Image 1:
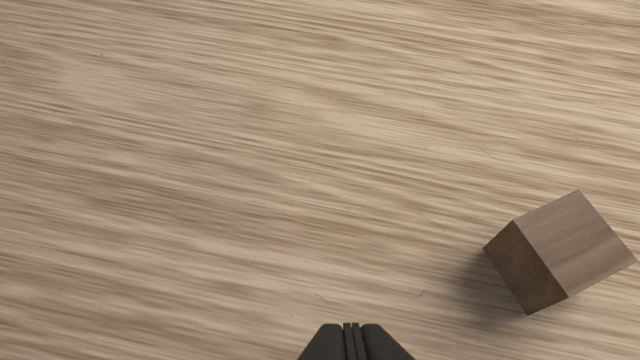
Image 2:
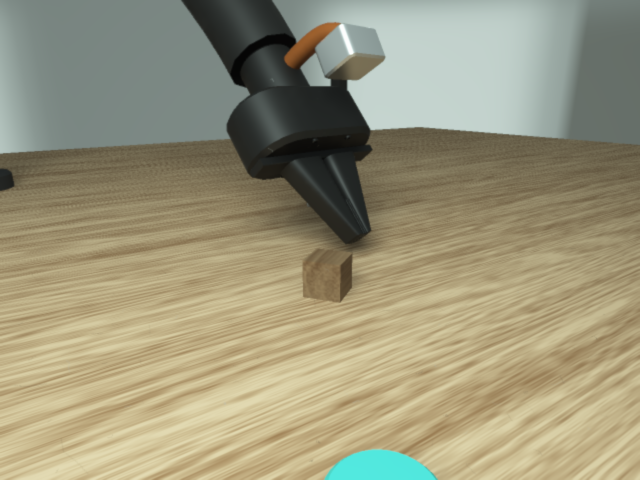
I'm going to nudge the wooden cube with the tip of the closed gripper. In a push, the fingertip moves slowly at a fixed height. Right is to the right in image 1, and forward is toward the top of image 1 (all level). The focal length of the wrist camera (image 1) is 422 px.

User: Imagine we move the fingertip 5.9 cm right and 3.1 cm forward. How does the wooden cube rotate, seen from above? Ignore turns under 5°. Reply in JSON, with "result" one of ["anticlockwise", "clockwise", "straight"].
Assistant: {"result": "clockwise"}

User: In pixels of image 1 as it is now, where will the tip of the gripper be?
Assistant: [552, 237]
